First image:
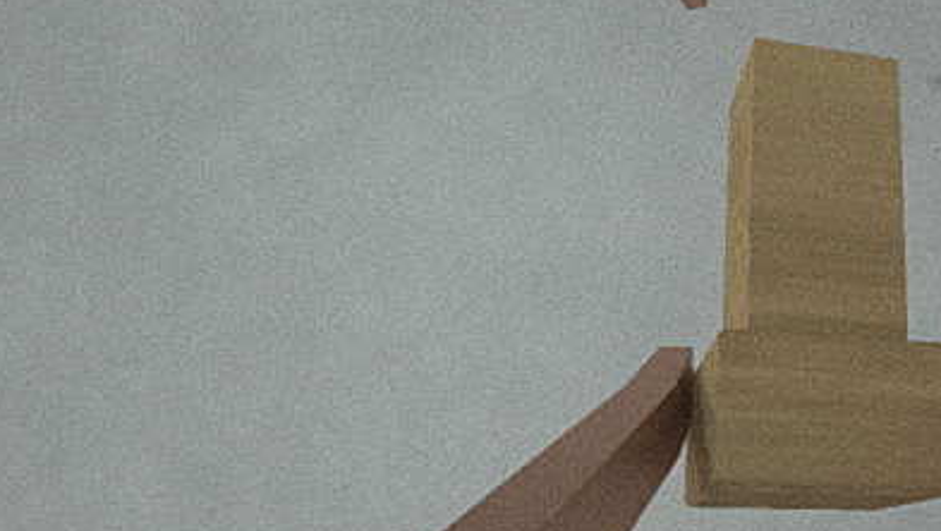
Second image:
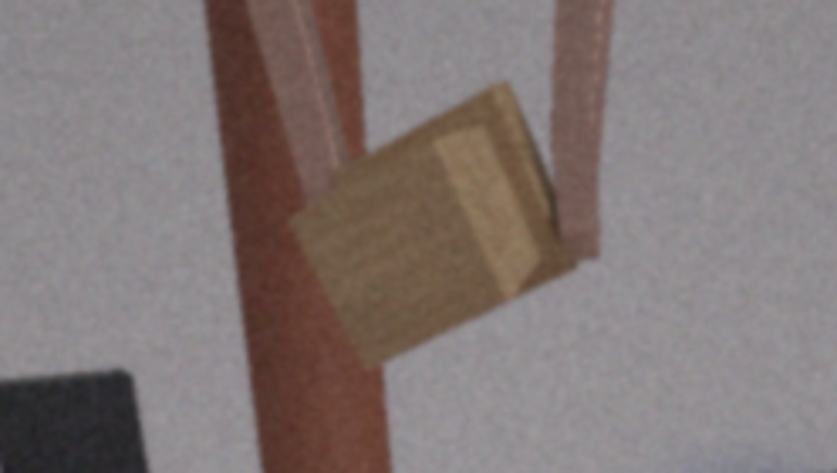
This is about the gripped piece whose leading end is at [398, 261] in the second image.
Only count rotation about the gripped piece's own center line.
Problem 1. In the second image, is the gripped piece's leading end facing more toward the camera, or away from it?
toward

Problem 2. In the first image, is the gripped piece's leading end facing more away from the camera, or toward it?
away

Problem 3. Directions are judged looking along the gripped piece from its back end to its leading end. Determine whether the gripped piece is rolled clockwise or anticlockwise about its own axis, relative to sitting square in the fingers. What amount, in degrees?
clockwise, 14.5°

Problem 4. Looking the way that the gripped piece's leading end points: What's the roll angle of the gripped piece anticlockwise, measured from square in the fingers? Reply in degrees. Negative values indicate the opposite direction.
-14.5
